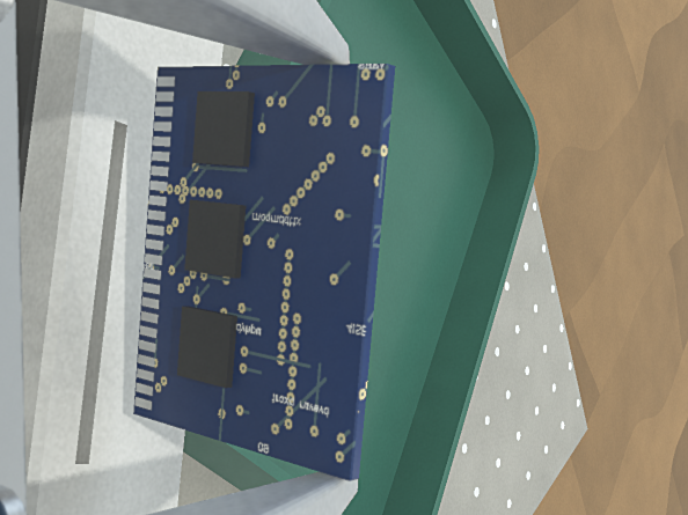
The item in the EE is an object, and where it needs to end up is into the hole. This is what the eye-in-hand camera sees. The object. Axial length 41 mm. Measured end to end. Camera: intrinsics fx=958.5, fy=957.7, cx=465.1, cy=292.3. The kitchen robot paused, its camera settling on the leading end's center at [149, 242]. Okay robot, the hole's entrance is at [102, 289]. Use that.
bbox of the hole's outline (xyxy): [75, 120, 127, 464]
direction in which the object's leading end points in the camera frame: [-0.82, -0.12, 0.56]
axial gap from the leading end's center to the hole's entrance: 7.4 mm
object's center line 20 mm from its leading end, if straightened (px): [258, 235]
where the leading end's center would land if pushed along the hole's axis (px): [112, 245]
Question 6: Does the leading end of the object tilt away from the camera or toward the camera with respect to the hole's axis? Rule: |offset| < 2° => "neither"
away
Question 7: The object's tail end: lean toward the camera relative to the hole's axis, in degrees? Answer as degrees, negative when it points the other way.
5
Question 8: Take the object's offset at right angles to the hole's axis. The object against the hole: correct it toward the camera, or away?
toward the camera
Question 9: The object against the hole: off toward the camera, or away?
away
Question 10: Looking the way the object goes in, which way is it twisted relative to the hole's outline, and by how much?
Counterclockwise, 10°
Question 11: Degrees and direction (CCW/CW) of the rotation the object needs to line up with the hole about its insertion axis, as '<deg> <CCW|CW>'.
10 CW
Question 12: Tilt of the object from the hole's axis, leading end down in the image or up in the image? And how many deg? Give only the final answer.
8° up
